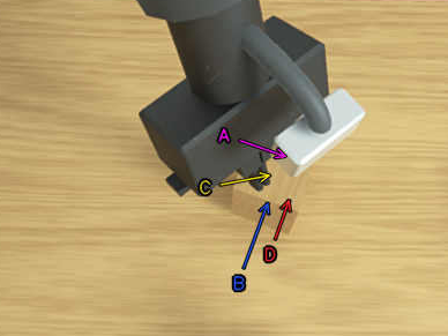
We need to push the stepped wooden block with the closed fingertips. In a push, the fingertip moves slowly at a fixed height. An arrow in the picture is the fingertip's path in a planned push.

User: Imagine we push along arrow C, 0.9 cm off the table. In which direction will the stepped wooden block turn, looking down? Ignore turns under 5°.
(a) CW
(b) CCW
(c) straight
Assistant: a
